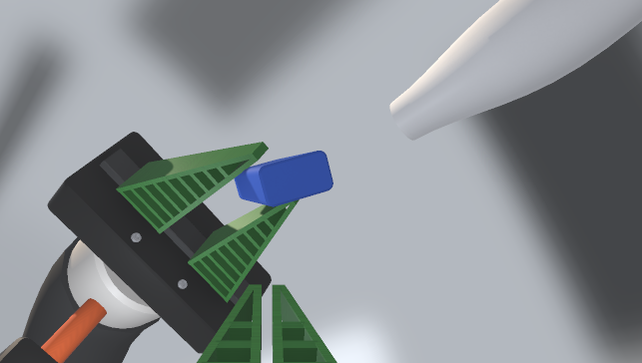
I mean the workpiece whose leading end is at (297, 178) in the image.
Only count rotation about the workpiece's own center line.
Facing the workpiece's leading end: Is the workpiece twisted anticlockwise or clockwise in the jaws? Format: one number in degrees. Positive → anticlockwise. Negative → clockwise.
-26

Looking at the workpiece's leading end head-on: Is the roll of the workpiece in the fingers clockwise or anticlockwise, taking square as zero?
Clockwise

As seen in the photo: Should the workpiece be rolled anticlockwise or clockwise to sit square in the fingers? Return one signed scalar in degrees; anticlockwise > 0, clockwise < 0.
26
